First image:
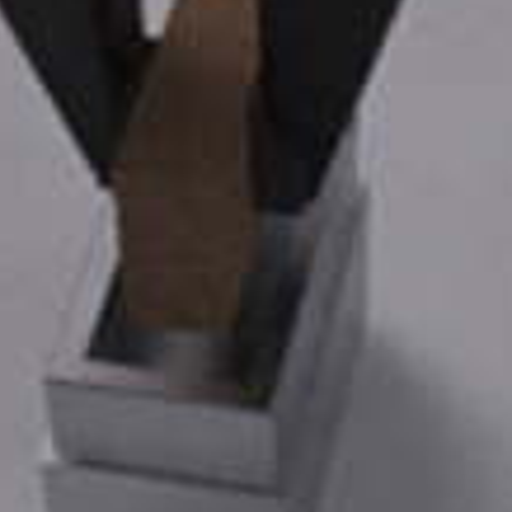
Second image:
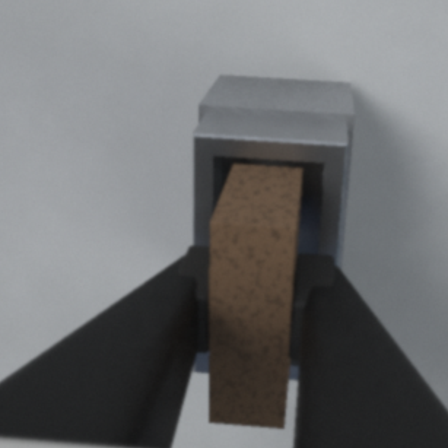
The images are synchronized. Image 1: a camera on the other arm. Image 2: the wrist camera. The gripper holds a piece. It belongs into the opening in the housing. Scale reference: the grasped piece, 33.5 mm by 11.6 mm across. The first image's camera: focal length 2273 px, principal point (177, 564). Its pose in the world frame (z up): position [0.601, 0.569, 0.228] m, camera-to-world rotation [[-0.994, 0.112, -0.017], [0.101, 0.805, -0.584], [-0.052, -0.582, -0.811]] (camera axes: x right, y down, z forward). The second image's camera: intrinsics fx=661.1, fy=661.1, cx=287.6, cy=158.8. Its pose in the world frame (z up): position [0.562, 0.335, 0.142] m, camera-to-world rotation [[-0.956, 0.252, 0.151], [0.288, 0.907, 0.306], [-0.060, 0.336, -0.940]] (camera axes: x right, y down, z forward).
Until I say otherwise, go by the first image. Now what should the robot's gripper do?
It's lined up and straight, so slide it straight in.
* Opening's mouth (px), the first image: (207, 239)
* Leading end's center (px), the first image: (211, 222)
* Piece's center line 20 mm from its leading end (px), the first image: (203, 92)
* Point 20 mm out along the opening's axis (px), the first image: (199, 109)
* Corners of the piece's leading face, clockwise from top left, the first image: (196, 116), (290, 128), (227, 338), (126, 322)
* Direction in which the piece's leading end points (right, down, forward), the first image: [0.05, 0.58, 0.81]
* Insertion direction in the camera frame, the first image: [0.05, 0.58, 0.81]
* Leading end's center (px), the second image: (264, 255)
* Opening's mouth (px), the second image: (264, 267)
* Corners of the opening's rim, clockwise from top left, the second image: (213, 155), (325, 163), (310, 367), (211, 359)
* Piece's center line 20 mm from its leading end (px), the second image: (251, 319)
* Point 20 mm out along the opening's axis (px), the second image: (252, 333)
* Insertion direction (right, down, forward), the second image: [0.06, -0.34, 0.94]
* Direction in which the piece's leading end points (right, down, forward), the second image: [0.06, -0.34, 0.94]
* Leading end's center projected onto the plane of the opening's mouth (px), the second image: (264, 255)
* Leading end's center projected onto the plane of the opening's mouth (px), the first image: (211, 223)
